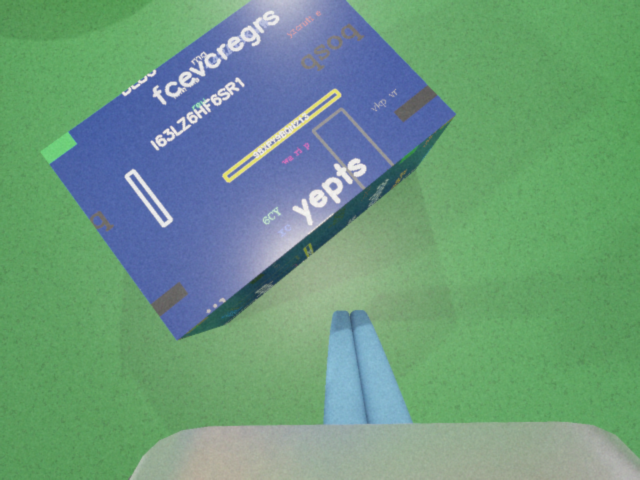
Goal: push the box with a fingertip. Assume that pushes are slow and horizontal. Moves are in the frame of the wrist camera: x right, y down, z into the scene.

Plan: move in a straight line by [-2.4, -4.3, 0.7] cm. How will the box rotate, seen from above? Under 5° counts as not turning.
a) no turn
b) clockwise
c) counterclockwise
a
